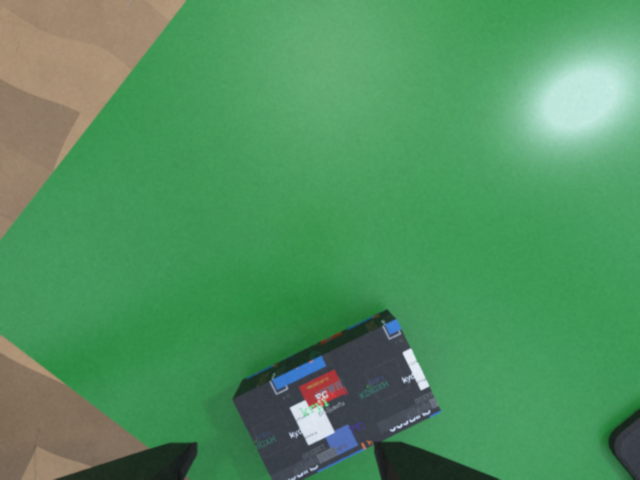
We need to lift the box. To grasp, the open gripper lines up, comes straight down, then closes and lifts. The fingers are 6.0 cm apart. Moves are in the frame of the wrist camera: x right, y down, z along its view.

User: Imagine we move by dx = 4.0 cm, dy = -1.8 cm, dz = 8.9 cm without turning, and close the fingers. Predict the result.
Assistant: It slips out as the fingers close.

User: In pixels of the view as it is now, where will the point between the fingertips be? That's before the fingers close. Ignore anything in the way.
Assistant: (370, 334)

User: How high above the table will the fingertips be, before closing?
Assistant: 1.0 cm
